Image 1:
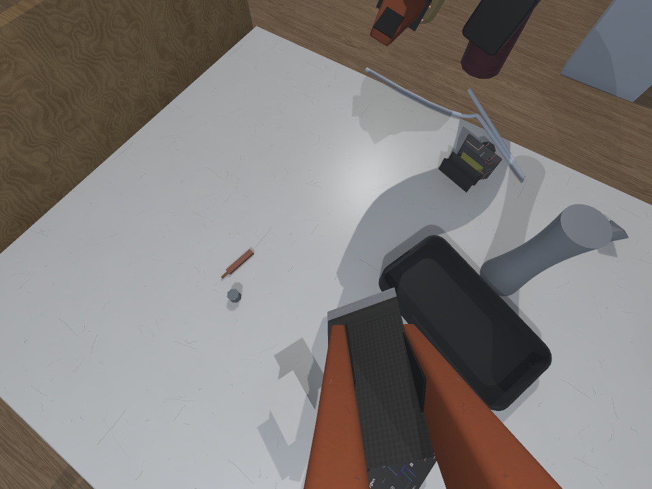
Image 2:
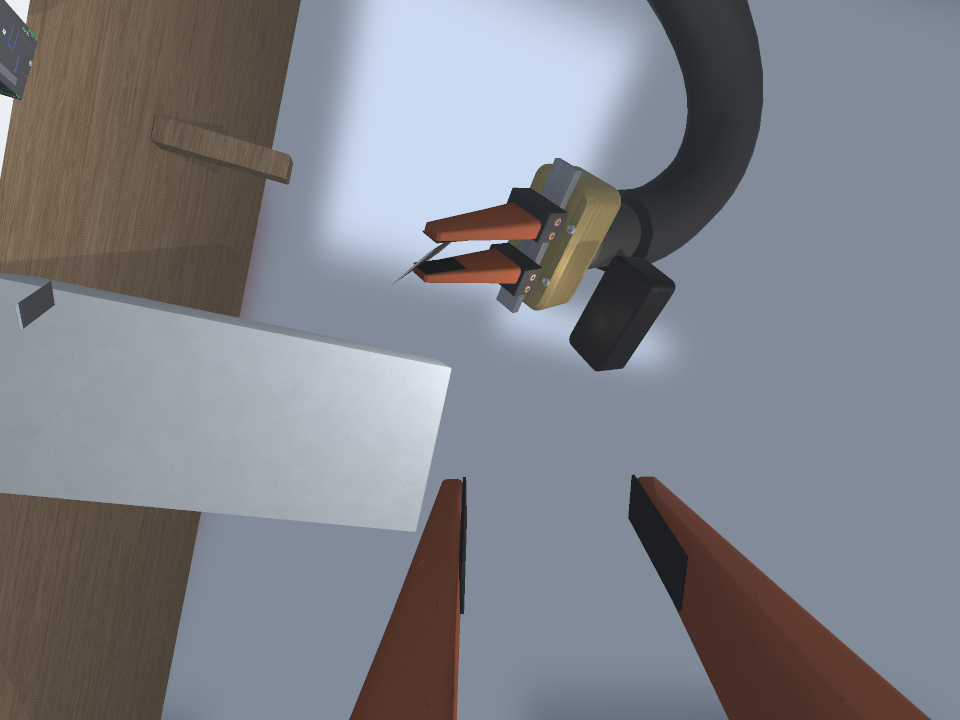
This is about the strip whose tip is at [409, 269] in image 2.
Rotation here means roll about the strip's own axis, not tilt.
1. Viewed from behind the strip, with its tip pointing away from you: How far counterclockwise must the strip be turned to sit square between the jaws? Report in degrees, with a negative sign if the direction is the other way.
-29
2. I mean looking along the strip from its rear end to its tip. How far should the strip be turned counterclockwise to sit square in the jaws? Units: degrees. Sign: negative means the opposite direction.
-29
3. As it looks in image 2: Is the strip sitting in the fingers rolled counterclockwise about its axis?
No
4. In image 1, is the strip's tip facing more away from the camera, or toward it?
Away
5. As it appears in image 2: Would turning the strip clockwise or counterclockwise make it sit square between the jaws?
Counterclockwise
